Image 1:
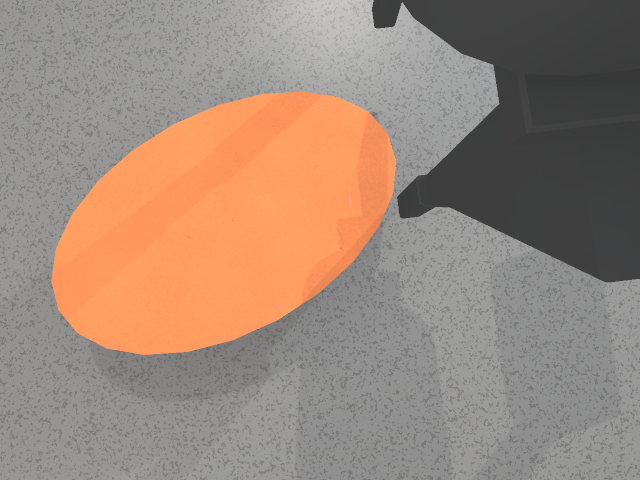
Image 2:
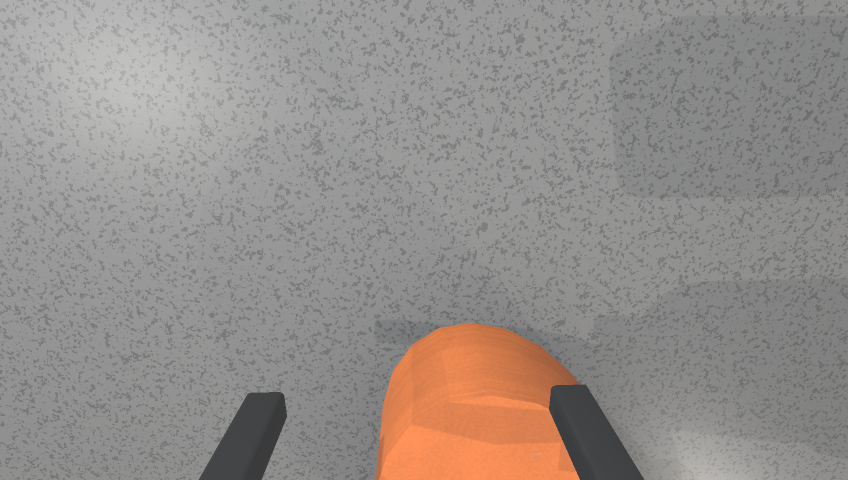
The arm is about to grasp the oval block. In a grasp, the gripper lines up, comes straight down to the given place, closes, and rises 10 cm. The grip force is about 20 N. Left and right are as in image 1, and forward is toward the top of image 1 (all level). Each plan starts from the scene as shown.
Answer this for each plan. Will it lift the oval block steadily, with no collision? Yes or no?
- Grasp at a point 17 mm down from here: No
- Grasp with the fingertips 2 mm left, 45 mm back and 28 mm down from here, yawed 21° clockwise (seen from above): No
